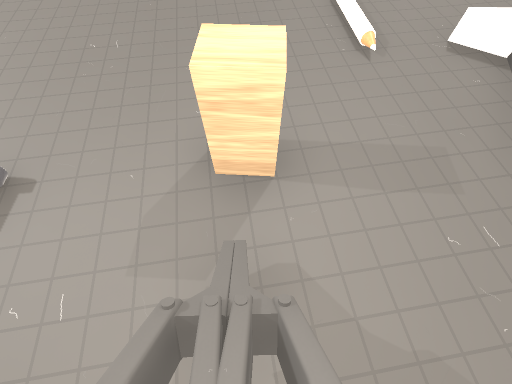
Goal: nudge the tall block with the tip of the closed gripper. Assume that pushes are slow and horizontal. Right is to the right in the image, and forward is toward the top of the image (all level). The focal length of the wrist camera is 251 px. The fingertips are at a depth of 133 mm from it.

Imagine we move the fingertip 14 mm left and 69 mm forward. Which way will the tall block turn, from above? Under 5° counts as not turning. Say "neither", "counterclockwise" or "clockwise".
clockwise

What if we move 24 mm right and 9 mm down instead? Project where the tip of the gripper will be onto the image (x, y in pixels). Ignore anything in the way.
(280, 260)
